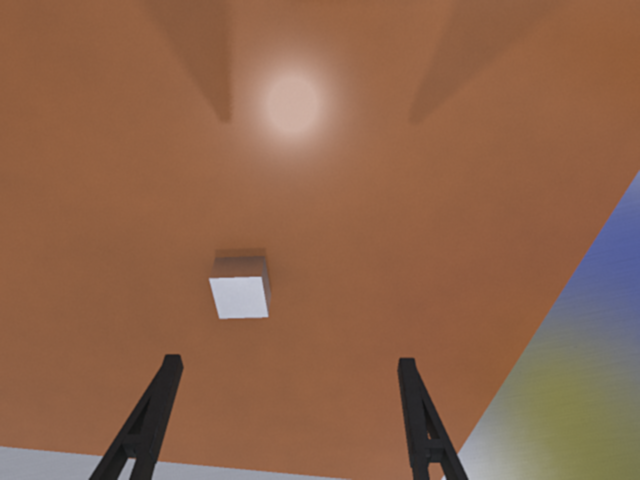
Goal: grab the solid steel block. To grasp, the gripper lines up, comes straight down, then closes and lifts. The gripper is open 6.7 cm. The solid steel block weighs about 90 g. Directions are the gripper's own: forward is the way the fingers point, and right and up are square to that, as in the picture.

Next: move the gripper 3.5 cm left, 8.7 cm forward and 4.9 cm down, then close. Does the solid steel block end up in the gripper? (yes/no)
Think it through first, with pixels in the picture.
Open fingertips: [170, 285] and [301, 286]
Their height above the table: 1.0 cm
Way in: clear.
The fingers overlap it by 0.6 cm from their tips.
Width at the pads: 2.5 cm
Once gripped, the pads press on it head-on.
Weight: about 90 g
Center of mass: [241, 287], 0.3 cm horizontally from the middle of where it's gripped
The pads can hold that.
Answer: yes

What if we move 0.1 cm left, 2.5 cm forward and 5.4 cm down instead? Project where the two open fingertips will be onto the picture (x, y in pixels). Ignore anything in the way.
[216, 394] and [376, 397]

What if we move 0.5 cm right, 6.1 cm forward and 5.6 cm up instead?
[212, 112] and [409, 114]

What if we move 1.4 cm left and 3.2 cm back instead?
[102, 457] and [358, 460]
